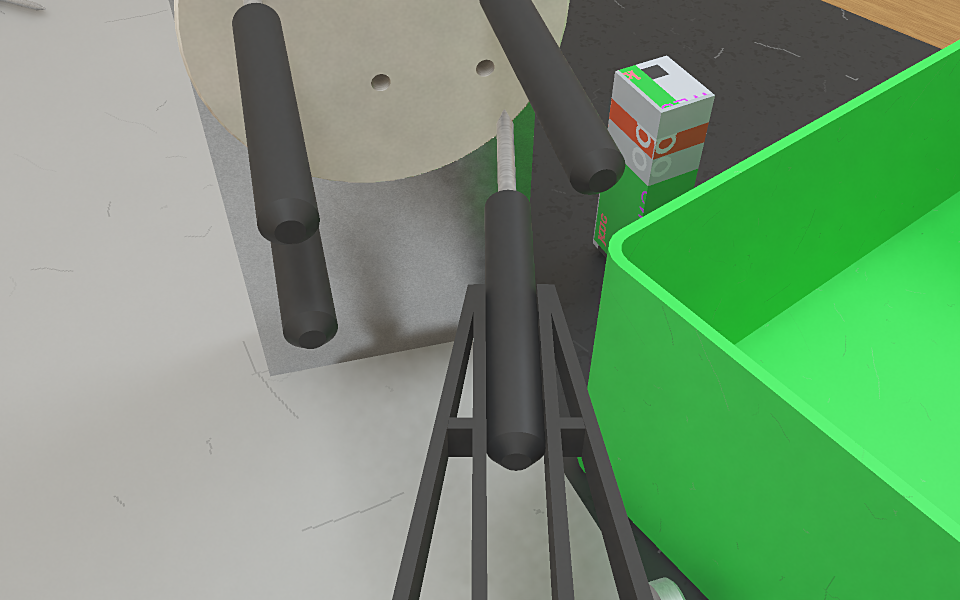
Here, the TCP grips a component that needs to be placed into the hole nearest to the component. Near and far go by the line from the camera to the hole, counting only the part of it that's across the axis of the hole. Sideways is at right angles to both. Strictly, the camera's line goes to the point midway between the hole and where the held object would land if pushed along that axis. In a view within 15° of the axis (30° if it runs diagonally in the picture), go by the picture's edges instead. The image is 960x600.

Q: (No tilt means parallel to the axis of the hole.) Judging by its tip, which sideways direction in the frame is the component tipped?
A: Right
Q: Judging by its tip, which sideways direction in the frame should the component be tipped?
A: Left
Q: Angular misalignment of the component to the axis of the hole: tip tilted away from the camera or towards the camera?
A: Away
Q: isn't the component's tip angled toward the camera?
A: no
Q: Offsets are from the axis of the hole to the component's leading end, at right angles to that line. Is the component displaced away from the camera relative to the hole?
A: Yes
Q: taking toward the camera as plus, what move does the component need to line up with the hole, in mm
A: +4.3 mm
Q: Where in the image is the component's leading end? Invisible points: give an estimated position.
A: (504, 110)
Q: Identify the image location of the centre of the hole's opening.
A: (485, 68)
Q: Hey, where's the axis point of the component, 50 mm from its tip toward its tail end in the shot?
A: (510, 302)
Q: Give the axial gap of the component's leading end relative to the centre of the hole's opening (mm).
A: 8.4 mm
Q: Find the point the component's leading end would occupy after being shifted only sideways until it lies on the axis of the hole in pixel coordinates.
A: (496, 93)
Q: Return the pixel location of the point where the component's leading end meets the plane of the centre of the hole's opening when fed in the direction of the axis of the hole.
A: (492, 85)
